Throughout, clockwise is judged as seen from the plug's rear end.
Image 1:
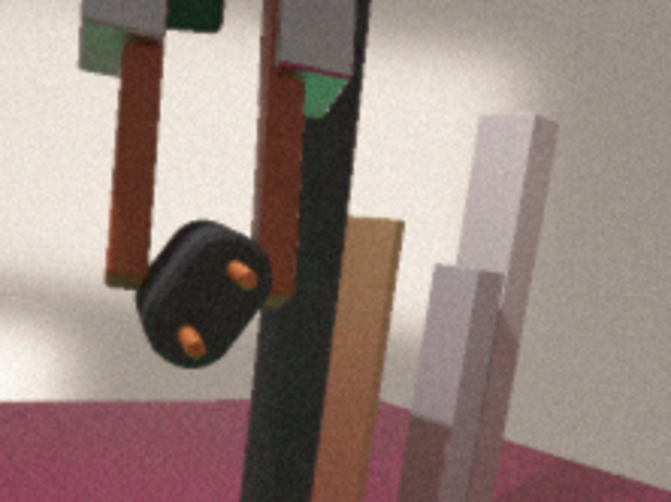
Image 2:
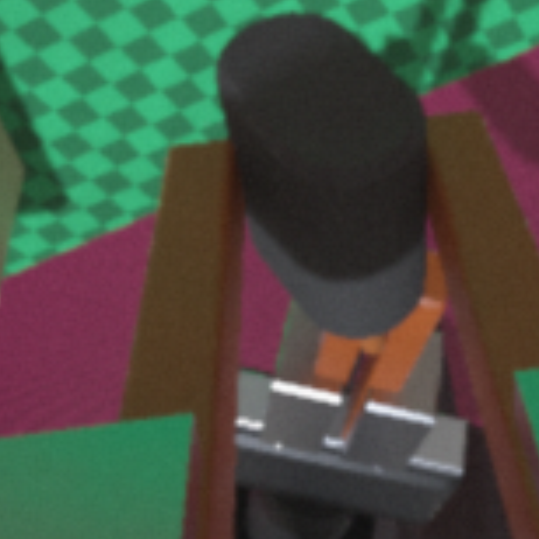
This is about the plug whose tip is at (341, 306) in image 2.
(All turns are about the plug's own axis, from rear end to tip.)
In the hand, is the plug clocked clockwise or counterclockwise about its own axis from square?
Counterclockwise

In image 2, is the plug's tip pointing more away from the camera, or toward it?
Away
